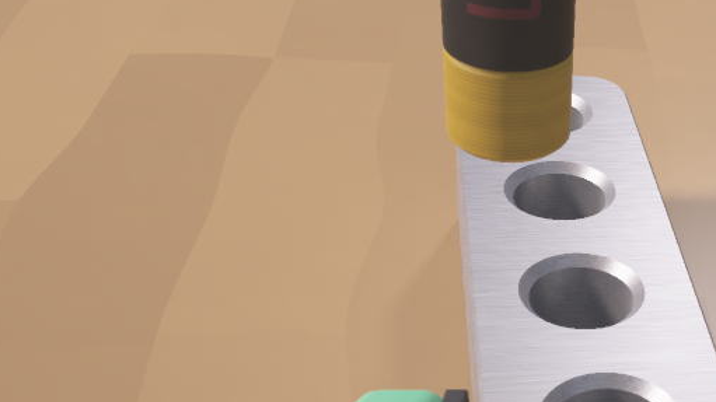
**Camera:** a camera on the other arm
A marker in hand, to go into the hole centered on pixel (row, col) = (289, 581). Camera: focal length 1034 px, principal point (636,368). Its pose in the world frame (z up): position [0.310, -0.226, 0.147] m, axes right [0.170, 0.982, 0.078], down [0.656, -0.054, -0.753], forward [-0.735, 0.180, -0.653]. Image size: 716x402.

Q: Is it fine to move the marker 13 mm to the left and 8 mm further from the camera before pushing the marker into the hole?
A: No. That move goes the wrong way. Shift the marker 13 mm to the right and 8 mm further from the camera. Then push it straight in.

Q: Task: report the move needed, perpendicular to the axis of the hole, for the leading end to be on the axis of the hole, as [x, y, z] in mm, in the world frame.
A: [-6.0, 13.5, 0.0]

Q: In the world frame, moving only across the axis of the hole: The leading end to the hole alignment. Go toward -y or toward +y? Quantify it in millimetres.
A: +y, 14 mm

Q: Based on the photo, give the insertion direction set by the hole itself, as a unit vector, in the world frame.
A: [0.00, 0.00, -1.00]

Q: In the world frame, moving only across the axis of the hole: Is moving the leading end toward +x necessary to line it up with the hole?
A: No
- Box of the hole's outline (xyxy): [528, 259, 634, 322]
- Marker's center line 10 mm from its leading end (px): (508,73)
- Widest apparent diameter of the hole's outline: 106 px
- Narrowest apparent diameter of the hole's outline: 63 px
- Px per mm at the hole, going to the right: 5.5
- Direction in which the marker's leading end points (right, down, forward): [-0.08, 0.75, 0.65]
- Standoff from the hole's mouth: 34 mm
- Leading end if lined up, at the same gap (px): (591,115)
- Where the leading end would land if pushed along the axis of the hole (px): (509,313)
